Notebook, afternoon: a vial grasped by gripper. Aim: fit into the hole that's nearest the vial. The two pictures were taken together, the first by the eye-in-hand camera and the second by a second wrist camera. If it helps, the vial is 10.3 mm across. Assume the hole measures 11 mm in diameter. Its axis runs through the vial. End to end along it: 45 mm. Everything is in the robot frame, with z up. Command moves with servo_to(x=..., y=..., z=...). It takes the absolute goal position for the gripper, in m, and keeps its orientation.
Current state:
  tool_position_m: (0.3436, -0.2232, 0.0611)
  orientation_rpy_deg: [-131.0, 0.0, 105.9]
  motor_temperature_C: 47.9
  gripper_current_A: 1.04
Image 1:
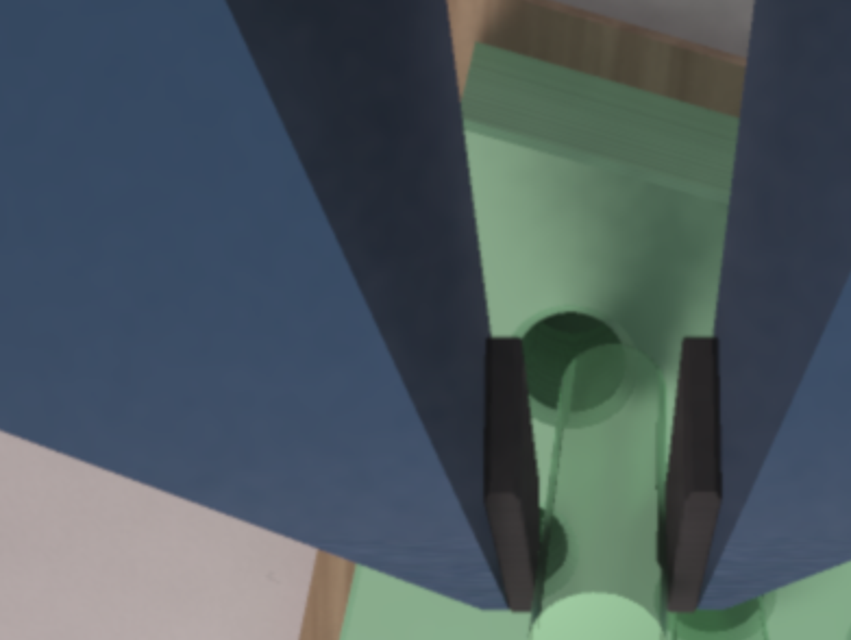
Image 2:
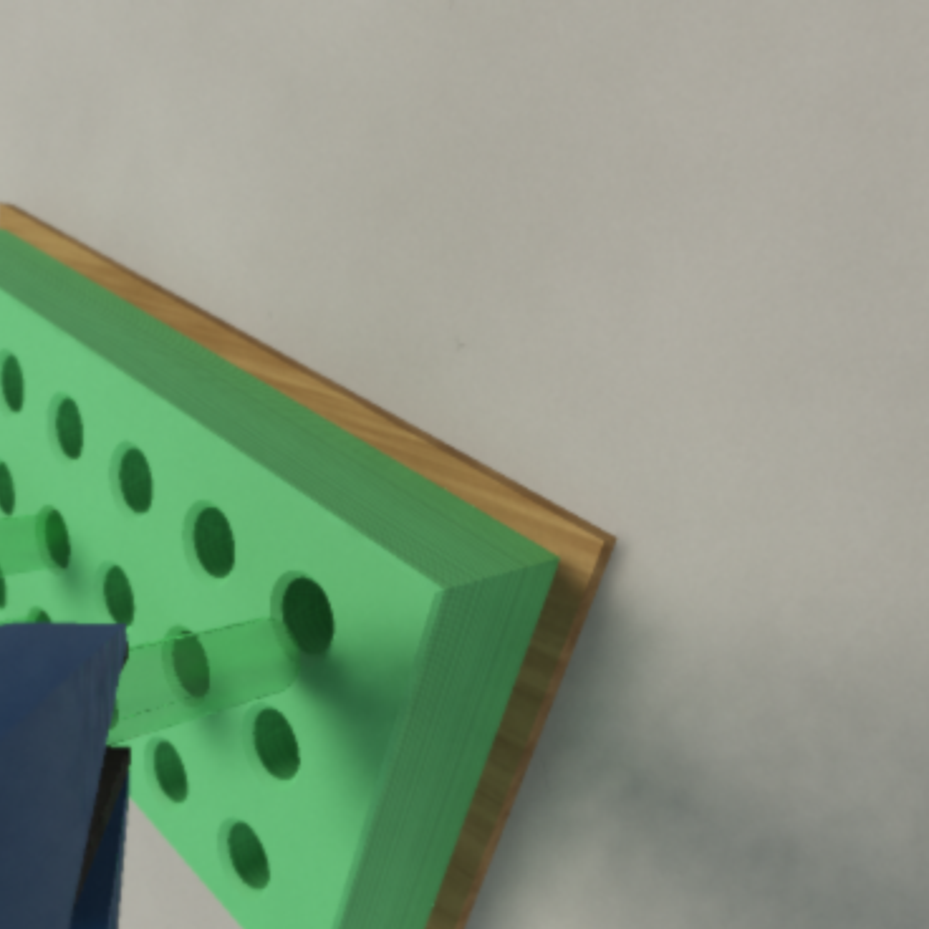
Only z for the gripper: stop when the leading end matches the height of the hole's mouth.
servo_to(x=0.3436, y=-0.2232, z=0.0574)

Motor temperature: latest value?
47.9 C
